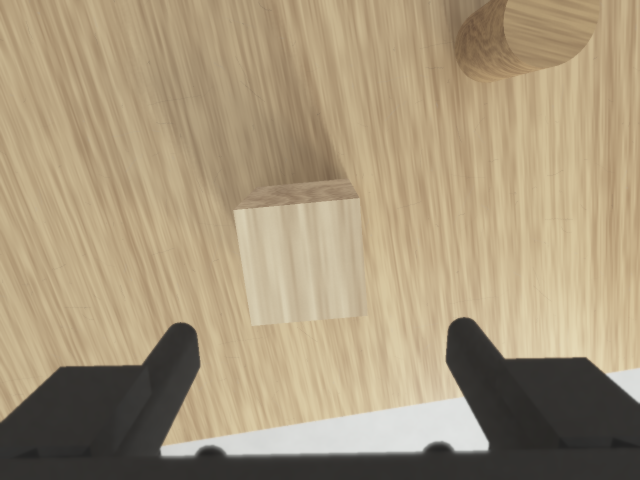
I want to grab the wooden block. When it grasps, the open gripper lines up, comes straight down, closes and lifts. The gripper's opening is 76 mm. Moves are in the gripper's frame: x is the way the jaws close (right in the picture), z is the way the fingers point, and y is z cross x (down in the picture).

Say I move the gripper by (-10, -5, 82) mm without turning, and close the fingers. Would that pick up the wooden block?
Yes

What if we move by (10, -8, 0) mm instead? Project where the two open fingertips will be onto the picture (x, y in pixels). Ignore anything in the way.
(230, 323) and (479, 319)

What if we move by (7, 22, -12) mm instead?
(219, 433) and (476, 429)
